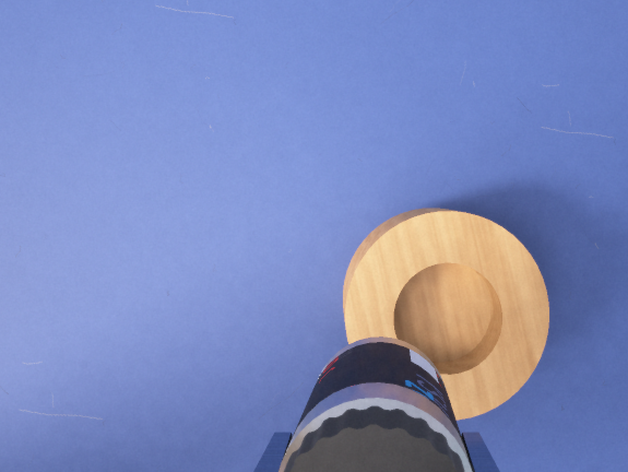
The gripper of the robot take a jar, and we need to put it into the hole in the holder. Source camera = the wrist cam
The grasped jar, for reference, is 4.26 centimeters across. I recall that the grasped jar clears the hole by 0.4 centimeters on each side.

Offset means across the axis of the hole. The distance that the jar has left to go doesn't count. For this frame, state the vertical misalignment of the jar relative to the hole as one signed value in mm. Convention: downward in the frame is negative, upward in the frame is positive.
-8.5 mm
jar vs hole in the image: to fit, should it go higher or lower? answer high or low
high
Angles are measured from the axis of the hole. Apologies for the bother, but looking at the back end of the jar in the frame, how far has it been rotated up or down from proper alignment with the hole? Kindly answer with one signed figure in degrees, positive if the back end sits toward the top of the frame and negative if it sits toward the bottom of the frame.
+2°
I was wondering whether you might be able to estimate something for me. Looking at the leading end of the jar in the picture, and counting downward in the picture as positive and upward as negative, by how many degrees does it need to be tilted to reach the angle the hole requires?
-2°
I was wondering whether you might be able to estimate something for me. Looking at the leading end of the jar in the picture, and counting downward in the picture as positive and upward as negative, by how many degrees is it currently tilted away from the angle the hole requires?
+2°
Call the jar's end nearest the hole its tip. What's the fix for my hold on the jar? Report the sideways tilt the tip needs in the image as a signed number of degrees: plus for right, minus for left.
-5°
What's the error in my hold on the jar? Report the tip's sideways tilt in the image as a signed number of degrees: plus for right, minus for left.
5°
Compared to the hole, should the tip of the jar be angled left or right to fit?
Left.
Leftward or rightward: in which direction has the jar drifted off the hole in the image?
Leftward
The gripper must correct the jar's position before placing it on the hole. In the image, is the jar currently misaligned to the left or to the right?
To the left
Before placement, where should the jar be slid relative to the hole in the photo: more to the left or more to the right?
It should be slid more to the right.
